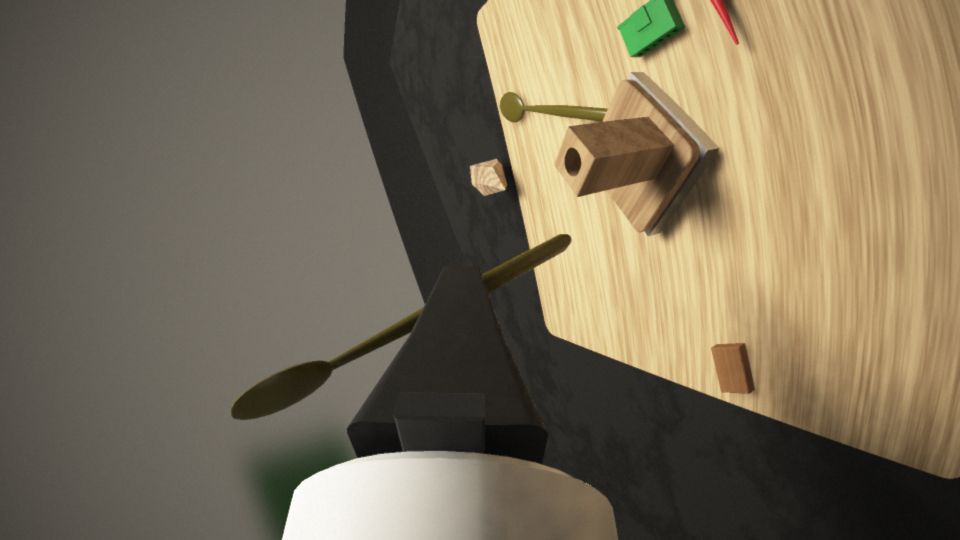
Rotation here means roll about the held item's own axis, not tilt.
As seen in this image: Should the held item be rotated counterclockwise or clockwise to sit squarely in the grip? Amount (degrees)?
Counterclockwise, 19.8°
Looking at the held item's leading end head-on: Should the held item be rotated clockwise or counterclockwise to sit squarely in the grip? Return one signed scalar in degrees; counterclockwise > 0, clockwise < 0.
-19.8
